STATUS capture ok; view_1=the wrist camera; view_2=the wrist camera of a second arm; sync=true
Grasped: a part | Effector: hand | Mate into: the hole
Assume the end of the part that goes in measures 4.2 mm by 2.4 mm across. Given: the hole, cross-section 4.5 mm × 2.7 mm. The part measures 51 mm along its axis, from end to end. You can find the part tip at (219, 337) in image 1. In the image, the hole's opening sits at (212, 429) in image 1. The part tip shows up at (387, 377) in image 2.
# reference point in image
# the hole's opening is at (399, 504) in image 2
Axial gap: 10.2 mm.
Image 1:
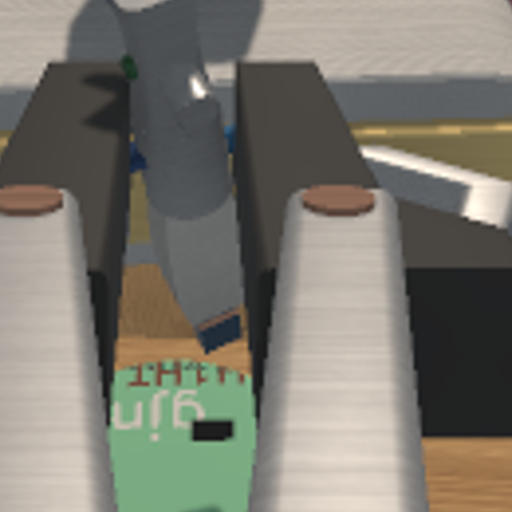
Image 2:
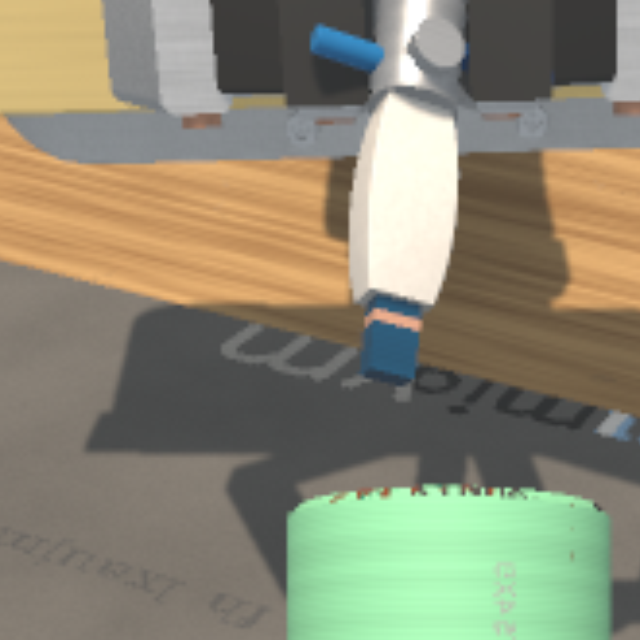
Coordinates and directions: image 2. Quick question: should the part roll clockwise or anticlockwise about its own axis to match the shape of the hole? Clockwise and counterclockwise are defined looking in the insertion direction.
Clockwise

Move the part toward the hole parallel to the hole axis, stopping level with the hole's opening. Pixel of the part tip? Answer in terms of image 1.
(222, 404)

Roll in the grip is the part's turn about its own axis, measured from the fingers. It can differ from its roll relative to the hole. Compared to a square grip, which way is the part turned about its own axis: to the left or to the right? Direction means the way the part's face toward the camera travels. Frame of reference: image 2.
Right

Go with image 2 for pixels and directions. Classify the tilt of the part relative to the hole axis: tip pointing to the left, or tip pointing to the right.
Left

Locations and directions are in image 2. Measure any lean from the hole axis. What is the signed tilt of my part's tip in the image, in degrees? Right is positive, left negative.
-5.1°

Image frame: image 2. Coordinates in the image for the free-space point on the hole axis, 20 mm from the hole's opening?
(400, 273)

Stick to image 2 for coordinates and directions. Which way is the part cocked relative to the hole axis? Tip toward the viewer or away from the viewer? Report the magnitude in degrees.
Toward, 8.7°

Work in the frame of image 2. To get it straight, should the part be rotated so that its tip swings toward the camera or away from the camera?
Away from the camera

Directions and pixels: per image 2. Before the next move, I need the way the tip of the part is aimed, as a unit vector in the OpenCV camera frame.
[-0.08, 0.98, -0.18]

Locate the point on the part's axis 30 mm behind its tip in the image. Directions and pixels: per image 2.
(418, 53)

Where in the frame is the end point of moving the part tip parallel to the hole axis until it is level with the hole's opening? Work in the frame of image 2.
(386, 498)

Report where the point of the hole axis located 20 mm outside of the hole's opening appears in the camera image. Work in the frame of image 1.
(206, 292)

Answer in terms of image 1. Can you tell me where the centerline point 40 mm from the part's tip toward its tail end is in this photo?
(166, 69)

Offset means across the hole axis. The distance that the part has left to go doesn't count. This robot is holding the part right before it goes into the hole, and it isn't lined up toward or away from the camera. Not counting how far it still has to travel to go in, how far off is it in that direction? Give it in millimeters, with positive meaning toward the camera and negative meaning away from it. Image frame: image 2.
+3 mm

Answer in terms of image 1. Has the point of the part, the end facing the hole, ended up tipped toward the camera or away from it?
Away from it

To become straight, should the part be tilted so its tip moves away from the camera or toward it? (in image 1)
It should be tilted so its tip moves toward the camera.
